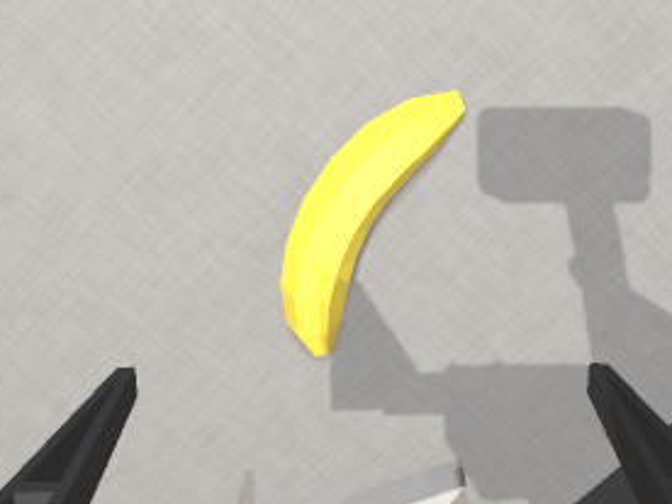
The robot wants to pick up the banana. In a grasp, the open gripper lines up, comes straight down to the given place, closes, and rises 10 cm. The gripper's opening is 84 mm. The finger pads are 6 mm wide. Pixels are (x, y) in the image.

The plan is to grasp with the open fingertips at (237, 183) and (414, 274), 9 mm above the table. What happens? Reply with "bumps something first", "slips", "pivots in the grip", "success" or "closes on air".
success
